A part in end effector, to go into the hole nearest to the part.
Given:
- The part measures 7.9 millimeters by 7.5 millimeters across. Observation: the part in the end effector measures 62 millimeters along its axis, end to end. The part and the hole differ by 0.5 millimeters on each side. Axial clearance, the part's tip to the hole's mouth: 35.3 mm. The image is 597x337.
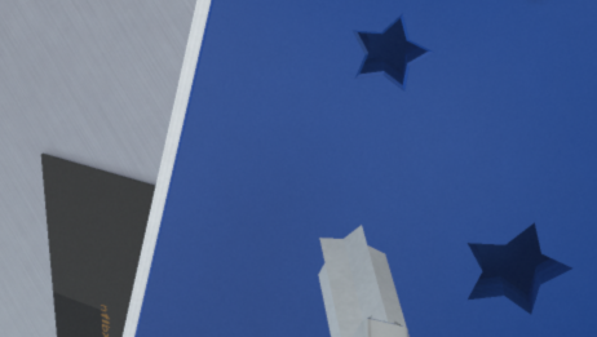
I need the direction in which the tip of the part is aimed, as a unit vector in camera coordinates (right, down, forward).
[-0.17, -0.53, 0.83]

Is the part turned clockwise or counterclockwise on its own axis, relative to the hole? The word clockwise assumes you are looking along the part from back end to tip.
clockwise

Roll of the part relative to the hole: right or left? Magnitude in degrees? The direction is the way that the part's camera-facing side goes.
5.1° right

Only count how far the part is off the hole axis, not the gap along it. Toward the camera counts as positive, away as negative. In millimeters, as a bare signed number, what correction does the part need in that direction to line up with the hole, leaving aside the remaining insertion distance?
8.5

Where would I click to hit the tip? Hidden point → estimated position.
(348, 252)

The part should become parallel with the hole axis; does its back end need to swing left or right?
left

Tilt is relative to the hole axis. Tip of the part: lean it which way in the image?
Right

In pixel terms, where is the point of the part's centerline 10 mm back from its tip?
(360, 302)

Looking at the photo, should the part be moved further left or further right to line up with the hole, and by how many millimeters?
Further right, 5.1 mm

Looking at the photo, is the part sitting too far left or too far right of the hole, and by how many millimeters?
Too far left, 5.1 mm

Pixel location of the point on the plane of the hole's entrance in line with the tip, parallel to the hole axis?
(352, 110)

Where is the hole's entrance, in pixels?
(389, 53)

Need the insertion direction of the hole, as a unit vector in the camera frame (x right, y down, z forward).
[-0.02, -0.55, 0.84]

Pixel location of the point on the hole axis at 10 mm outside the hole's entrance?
(390, 87)

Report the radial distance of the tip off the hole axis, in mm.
9.9
